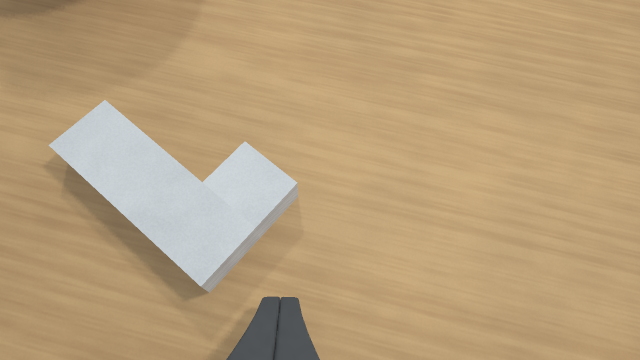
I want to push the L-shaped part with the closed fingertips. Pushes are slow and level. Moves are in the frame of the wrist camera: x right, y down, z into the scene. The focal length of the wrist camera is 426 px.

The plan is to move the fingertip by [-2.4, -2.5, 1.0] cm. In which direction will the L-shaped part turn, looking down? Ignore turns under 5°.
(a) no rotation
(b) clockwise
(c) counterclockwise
a

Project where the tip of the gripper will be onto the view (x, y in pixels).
[221, 228]

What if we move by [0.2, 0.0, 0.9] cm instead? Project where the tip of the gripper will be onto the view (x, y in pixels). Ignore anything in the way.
[287, 294]

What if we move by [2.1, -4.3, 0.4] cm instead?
[336, 184]
